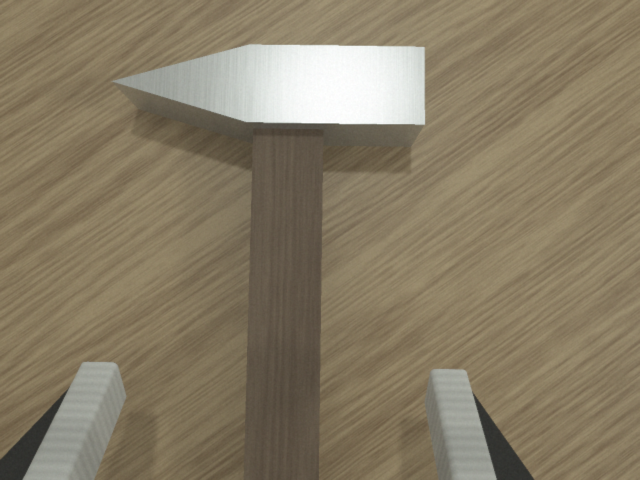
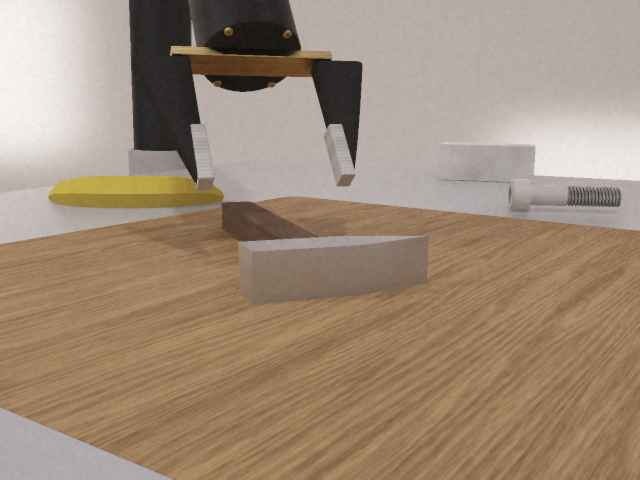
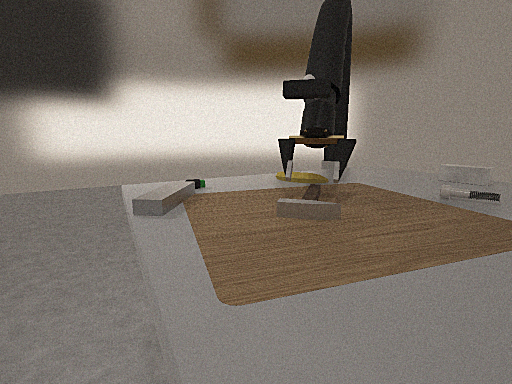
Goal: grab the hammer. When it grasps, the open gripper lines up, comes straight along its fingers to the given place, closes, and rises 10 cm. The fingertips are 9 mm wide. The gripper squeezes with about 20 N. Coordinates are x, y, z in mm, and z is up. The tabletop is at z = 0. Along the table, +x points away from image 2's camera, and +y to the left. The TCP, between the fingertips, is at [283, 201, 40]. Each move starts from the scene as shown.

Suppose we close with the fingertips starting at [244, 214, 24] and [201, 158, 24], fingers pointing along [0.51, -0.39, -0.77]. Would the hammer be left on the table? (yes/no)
yes

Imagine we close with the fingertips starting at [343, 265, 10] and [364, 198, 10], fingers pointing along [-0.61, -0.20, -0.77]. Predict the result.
It swings in the fingers, since they grip too far from its center of mass.

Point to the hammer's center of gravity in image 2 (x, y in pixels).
[315, 262]

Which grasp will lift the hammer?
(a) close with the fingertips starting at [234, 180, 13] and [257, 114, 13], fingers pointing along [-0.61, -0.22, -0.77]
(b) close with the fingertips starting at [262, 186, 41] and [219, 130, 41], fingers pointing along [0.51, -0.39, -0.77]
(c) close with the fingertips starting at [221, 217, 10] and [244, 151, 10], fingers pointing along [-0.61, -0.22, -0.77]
(c)

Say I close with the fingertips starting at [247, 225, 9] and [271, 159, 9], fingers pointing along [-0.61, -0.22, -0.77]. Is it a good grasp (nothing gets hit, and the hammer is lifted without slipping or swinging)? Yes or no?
Yes

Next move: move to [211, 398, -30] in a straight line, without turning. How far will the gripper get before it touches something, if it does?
About 115 mm

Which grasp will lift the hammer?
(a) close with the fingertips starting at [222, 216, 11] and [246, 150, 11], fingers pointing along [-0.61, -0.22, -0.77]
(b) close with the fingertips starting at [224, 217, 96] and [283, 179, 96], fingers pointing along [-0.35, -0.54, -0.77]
(a)

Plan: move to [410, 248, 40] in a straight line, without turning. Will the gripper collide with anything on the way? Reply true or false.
false

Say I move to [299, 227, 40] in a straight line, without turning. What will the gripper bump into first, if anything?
Nothing
